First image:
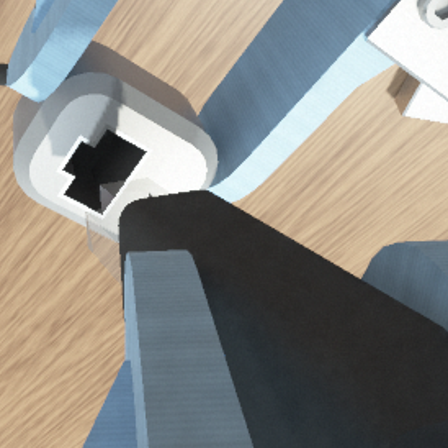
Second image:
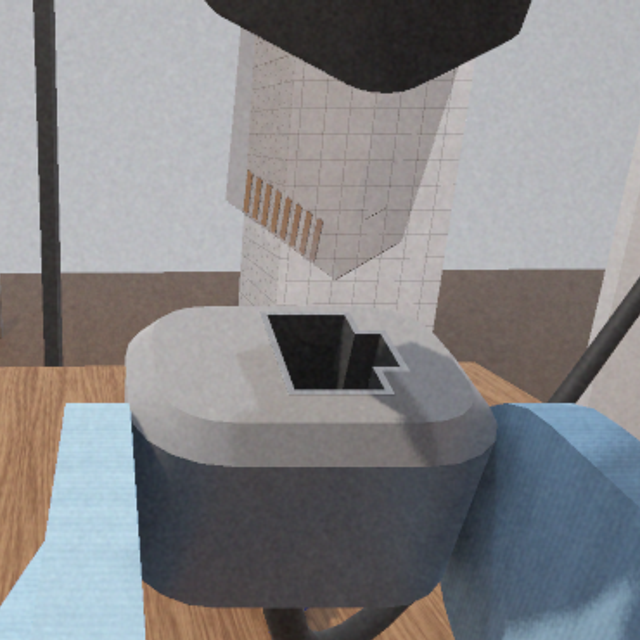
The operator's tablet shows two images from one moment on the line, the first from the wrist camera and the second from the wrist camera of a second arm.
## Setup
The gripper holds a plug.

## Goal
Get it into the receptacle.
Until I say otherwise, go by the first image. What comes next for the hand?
Swing the plug's tail end 14° left and 9° farther from the camera, pivoting on its tip. Twist it 34° clockwise, as seen from its tail end. Shift the plug 1.1 mm left and 2.4 mm closer to the camera. Then guide it straight in.
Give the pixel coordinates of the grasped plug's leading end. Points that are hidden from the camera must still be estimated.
[125, 222]
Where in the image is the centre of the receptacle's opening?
[104, 173]
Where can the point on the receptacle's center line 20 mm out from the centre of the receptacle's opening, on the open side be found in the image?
[123, 248]
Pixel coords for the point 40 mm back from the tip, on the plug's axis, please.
[287, 366]
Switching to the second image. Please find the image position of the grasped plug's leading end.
[309, 222]
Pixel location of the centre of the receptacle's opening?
[321, 350]
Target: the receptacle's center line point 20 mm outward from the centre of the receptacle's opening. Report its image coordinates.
[372, 92]
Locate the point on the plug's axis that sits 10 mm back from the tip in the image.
[335, 96]
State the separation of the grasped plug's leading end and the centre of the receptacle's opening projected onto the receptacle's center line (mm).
10.6 mm
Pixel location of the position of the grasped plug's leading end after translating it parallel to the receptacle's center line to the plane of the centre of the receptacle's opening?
[289, 344]
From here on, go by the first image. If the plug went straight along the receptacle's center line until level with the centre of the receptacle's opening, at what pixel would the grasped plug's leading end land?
[115, 185]
